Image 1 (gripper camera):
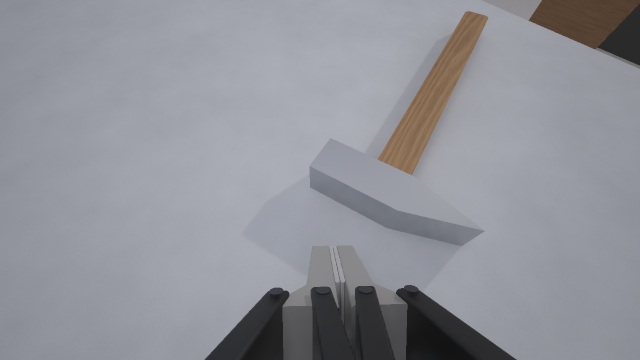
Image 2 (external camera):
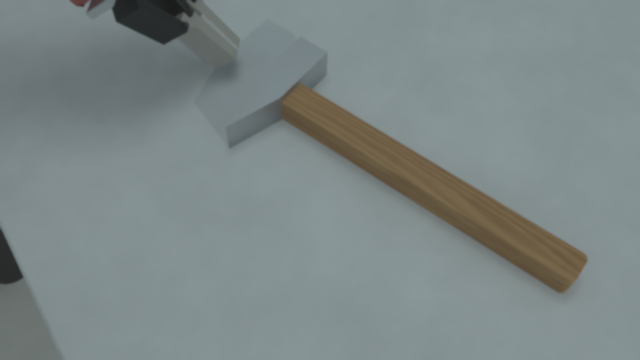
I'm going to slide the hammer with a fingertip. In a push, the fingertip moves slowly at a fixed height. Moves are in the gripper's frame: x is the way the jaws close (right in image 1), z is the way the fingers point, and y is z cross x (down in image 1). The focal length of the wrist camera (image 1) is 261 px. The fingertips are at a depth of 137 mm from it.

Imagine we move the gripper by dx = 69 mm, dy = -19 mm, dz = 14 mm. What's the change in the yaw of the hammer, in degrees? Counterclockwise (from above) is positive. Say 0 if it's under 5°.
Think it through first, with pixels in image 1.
The push goes from [332, 265] to [448, 221].
In image 1, it goes mostly right.
The center of mass is at [386, 172].
The push's line passes below the center of mass.
Pushing right, below the center of mass, turns it counterclockwise.
Answer: 15

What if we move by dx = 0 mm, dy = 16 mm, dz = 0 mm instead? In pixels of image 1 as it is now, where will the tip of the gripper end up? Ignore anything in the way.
[332, 294]
